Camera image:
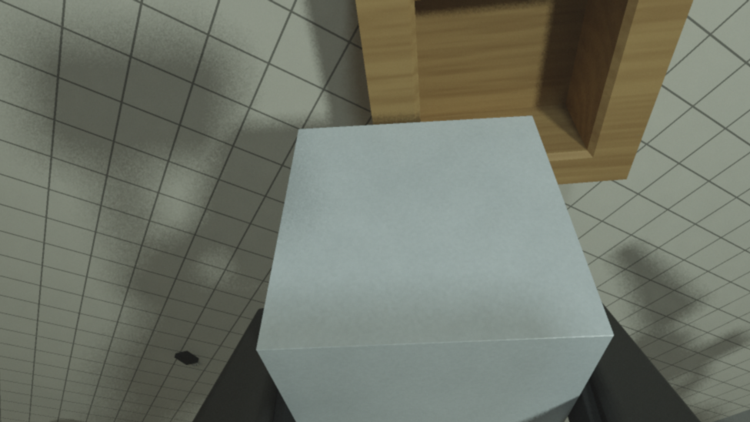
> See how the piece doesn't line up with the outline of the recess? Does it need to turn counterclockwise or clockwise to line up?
counterclockwise
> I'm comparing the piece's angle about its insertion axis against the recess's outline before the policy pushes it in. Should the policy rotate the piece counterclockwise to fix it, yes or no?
Yes.
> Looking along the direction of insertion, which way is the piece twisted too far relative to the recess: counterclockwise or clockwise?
clockwise
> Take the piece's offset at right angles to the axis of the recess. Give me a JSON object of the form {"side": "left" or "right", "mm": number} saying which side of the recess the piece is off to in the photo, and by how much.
{"side": "left", "mm": 34.7}
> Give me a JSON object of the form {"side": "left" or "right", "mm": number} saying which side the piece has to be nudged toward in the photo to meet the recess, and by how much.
{"side": "right", "mm": 34.7}
